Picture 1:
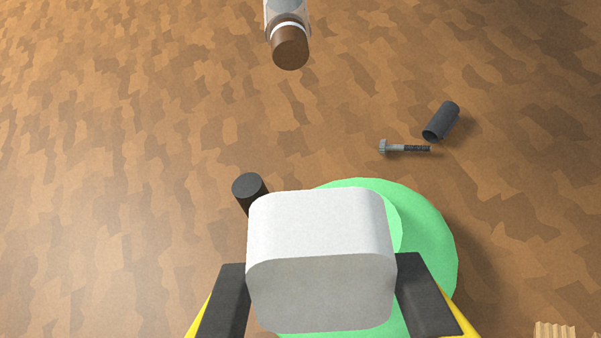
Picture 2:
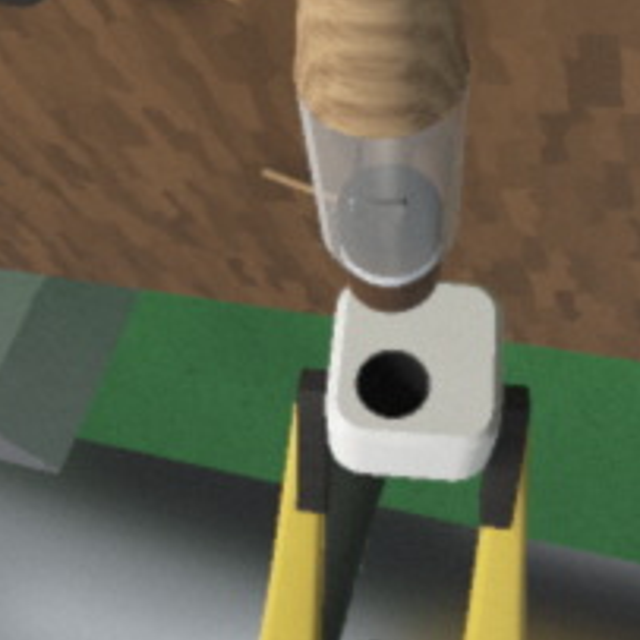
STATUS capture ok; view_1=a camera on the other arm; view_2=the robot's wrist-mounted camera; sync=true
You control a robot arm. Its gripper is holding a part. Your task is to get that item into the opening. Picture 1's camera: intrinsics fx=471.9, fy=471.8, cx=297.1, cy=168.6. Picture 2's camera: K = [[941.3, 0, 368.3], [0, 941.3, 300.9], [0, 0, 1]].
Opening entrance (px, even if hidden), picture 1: (300, 215)
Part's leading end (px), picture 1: (290, 55)
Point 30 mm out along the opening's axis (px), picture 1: (297, 142)
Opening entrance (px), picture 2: (392, 383)
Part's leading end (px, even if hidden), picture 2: (392, 272)
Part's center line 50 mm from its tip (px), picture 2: (379, 30)
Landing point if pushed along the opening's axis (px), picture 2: (385, 430)
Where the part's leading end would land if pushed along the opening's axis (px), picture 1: (294, 191)
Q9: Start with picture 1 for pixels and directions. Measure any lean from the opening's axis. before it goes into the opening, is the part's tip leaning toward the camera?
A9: no
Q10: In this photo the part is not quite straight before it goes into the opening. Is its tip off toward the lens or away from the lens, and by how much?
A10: Away from the lens, 2°
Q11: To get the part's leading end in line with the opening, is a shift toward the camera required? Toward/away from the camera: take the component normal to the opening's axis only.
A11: No
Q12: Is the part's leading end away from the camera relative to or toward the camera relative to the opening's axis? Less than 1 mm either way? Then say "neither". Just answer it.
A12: Toward
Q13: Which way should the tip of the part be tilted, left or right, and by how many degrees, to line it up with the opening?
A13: Left, 3 degrees
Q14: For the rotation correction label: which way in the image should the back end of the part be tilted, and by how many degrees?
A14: Right, 3°
